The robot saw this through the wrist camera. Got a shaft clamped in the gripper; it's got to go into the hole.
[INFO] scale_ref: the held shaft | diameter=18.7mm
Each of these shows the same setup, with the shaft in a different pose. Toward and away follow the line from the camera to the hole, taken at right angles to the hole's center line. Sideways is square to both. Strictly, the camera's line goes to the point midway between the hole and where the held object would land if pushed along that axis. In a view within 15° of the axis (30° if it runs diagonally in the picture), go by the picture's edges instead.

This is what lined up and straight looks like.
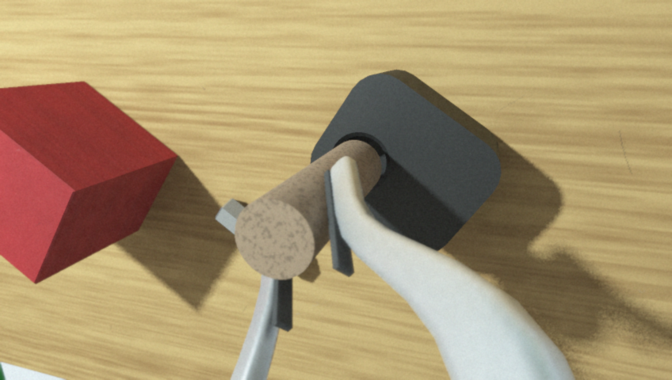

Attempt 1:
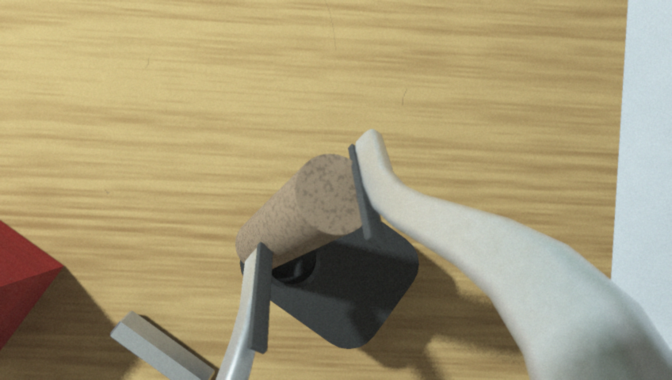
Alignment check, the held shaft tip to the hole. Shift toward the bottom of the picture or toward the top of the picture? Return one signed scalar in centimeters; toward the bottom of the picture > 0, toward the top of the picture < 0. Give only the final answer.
0.75

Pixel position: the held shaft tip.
(262, 244)

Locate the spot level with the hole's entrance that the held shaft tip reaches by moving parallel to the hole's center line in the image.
(265, 240)

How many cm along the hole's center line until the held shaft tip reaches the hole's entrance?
Can't tell exactly from nearly end-on: probably 0.00 to 1.60 cm. A side view would help.

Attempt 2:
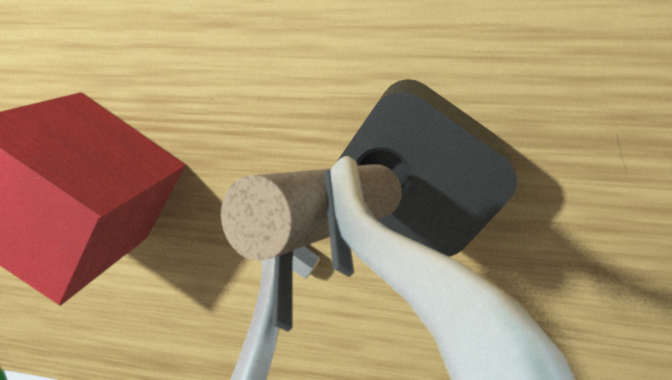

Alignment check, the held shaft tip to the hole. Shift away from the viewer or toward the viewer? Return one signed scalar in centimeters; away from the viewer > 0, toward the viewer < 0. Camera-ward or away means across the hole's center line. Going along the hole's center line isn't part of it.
0.00

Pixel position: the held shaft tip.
(375, 191)

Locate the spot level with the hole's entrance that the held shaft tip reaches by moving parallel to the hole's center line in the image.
(381, 175)

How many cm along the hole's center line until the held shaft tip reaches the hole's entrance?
1.61 cm

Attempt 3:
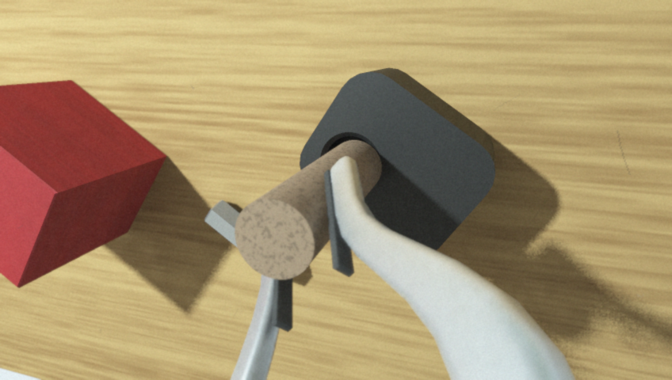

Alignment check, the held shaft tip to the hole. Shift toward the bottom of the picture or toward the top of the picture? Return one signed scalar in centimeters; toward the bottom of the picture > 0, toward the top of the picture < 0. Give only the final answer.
-0.09

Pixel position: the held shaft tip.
(355, 166)

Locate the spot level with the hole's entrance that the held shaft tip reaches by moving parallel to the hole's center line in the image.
(355, 166)

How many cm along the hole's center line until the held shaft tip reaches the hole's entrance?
0.02 cm

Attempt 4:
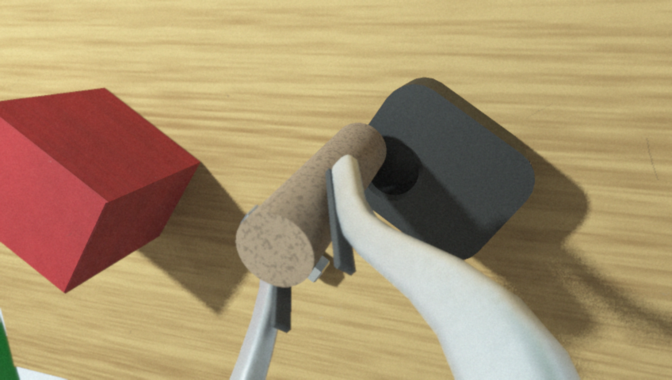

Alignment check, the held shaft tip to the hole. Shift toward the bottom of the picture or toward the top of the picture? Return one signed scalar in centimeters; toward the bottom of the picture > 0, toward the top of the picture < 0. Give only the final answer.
0.99

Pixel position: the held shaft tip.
(359, 149)

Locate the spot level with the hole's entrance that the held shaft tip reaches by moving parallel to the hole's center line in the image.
(366, 143)

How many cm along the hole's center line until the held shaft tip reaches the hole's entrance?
0.98 cm

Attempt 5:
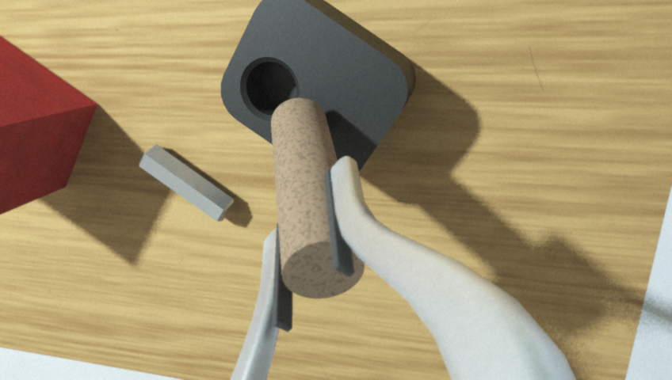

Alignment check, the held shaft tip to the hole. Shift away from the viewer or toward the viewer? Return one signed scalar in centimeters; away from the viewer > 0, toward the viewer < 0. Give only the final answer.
0.73

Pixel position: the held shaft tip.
(298, 123)

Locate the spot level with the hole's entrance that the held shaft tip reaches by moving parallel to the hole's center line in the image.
(305, 118)

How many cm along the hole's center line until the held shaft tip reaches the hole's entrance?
0.72 cm

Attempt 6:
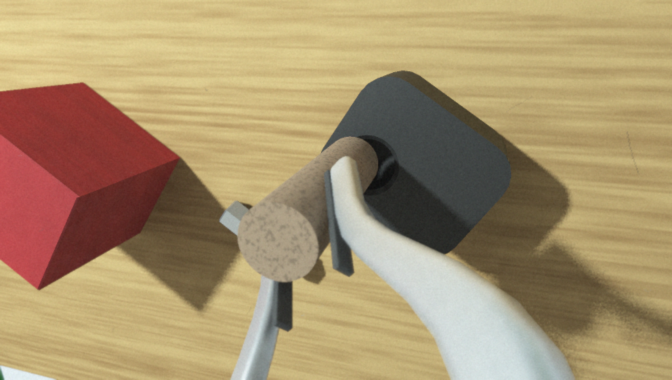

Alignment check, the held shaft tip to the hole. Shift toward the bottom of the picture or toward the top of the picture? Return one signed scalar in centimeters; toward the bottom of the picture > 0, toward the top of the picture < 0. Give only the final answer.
0.20

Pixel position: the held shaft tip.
(351, 163)

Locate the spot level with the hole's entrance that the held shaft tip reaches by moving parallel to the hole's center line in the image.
(355, 159)

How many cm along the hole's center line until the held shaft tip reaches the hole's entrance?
0.50 cm

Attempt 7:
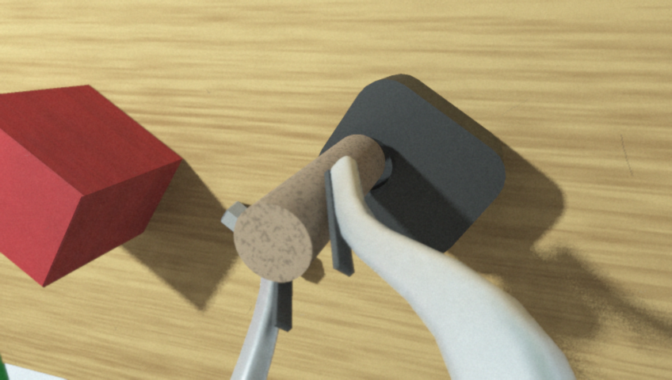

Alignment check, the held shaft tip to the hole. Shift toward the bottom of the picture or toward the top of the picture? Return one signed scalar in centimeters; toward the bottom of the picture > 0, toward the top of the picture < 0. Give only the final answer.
0.41

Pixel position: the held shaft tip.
(358, 160)

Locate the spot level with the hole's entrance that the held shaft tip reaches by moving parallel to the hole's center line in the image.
(364, 155)

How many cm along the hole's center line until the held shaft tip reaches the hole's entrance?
0.80 cm
